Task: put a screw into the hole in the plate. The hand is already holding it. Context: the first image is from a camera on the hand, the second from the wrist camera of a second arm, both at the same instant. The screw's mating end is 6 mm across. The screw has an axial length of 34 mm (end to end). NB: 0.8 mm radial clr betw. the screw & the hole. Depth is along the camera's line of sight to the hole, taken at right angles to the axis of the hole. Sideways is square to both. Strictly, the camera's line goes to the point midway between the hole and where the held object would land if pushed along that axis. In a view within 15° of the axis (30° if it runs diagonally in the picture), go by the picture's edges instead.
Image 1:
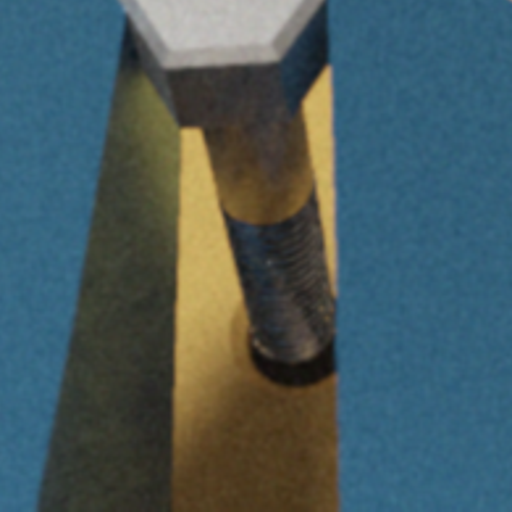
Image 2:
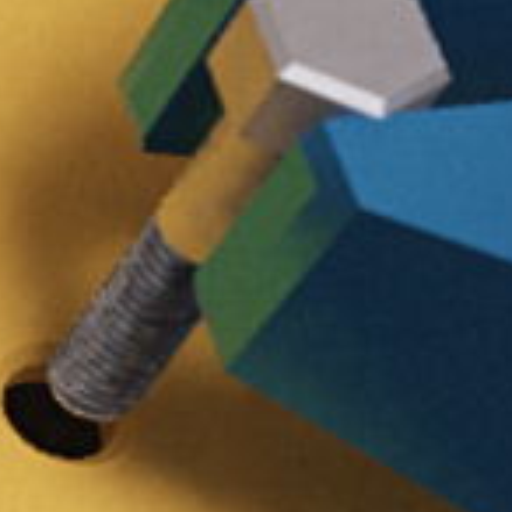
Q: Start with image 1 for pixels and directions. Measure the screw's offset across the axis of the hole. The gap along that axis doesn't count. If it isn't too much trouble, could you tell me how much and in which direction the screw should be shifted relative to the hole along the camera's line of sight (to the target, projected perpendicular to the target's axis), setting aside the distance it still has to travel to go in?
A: 1 mm away from the camera

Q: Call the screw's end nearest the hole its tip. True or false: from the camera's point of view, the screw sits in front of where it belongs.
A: True

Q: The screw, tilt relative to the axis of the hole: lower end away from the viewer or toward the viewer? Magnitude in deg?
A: 0.0°

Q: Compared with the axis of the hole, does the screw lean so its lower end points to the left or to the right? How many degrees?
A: left, 0.2°
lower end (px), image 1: [293, 322]
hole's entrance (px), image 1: [298, 328]
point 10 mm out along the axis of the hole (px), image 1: [282, 252]
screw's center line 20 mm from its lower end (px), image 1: [259, 150]
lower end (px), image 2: [90, 384]
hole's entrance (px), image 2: [64, 402]
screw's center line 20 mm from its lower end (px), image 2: [230, 196]
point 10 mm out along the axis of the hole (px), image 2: [128, 316]
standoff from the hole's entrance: 2 mm
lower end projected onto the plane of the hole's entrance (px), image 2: [76, 403]
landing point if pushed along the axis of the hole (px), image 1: [297, 338]
